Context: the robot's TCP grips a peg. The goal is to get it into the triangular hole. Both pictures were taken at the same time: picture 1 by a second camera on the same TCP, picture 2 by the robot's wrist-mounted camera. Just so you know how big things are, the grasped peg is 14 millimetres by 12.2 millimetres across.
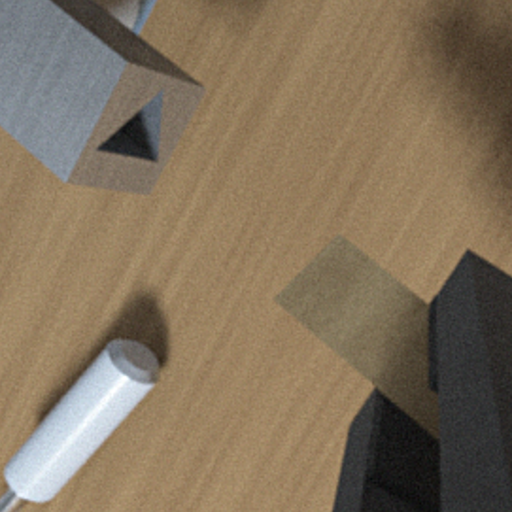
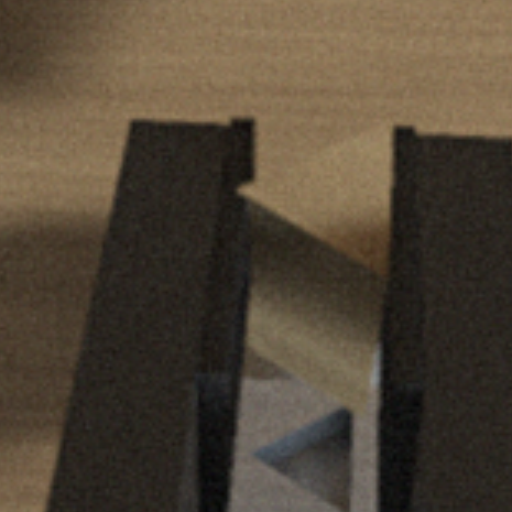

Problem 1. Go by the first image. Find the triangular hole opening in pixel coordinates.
(139, 134)
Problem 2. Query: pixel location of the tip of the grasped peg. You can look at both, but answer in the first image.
(311, 277)
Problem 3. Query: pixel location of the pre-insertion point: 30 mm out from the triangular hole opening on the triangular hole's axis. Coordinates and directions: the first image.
(265, 238)
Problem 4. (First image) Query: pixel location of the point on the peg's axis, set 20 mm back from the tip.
(408, 357)
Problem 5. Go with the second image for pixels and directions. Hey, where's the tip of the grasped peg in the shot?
(327, 349)
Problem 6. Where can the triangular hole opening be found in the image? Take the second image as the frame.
(317, 456)
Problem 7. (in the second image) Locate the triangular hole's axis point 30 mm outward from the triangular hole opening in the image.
(323, 381)
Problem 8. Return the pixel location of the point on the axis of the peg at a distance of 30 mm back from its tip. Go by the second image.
(336, 230)
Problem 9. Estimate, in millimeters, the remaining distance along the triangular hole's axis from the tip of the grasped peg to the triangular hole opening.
40 mm
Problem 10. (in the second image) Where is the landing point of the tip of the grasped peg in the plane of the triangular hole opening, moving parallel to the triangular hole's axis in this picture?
(319, 456)
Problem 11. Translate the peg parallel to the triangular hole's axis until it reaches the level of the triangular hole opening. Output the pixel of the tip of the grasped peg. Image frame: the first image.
(139, 135)
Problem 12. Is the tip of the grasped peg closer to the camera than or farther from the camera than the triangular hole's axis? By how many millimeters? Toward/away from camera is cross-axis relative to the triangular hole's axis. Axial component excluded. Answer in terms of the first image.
0 mm
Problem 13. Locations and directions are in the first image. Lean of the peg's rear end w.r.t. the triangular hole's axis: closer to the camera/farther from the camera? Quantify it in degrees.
0°
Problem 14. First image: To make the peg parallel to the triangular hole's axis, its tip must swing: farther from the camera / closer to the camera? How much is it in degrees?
0°
